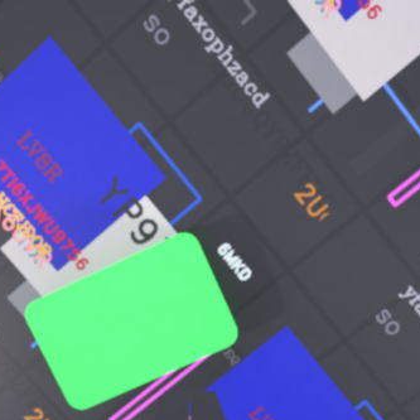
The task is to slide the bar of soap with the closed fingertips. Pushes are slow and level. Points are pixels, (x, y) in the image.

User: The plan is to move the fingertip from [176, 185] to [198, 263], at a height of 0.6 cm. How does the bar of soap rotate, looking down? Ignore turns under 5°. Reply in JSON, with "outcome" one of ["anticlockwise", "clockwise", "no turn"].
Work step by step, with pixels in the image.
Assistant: In the image, it goes mostly down.
The center of mass is at [134, 318].
The push's line passes right of the center of mass.
Pushing down, right of the center of mass, turns it clockwise.
Answer: {"outcome": "clockwise"}
